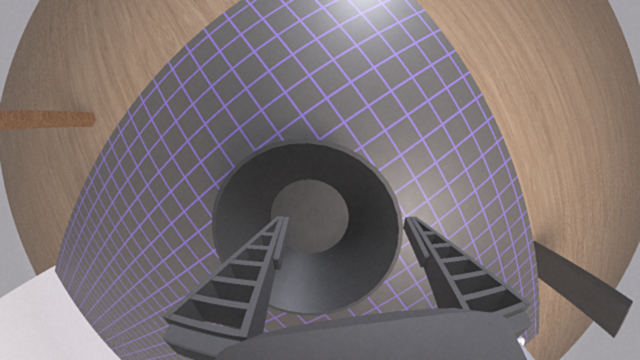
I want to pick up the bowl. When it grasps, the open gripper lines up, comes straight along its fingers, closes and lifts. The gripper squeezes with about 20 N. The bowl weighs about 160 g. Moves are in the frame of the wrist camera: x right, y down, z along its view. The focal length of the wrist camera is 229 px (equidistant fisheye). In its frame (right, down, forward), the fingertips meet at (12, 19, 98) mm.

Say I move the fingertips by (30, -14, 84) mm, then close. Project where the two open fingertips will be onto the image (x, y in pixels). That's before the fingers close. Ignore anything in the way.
(340, 185) and (401, 186)

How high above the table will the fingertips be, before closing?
39 mm

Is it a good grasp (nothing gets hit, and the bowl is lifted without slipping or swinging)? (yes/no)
no
